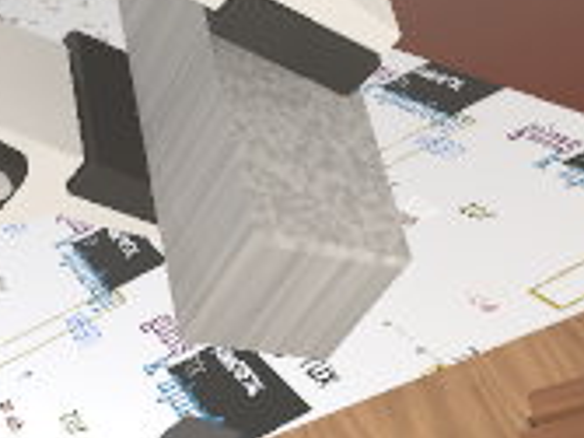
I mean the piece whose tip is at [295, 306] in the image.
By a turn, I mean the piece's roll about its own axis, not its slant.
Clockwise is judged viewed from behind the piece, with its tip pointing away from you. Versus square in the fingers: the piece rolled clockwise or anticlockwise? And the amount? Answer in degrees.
12.5° clockwise
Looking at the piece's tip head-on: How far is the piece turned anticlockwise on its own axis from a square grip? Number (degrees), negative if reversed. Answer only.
12.5
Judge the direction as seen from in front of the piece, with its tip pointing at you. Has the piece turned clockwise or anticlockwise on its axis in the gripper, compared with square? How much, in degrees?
12.5° anticlockwise
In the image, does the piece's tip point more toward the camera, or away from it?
toward
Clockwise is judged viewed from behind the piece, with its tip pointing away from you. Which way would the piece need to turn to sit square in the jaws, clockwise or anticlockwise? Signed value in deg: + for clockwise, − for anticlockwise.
-12.5
